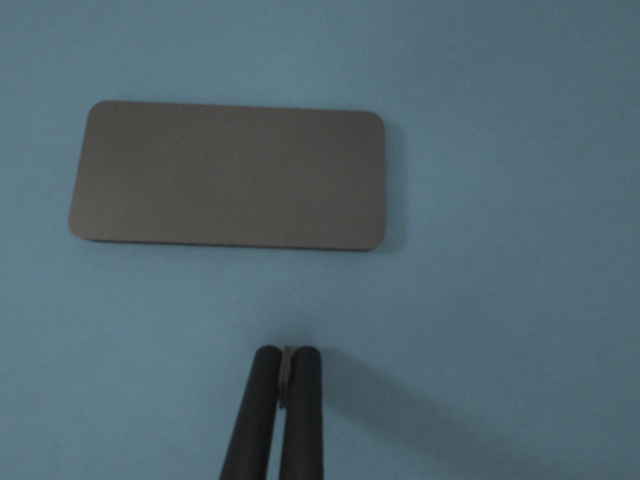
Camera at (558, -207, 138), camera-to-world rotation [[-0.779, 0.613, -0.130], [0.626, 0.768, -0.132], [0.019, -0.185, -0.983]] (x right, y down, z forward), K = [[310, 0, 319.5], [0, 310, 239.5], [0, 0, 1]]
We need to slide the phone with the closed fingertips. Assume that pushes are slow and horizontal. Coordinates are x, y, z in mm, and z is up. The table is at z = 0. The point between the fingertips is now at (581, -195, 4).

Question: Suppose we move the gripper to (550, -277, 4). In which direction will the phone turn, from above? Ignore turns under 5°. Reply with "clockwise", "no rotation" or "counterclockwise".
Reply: no rotation

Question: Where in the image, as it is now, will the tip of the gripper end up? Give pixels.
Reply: (232, 167)

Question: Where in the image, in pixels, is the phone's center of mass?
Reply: (234, 175)

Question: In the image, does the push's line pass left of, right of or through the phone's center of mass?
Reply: Through it
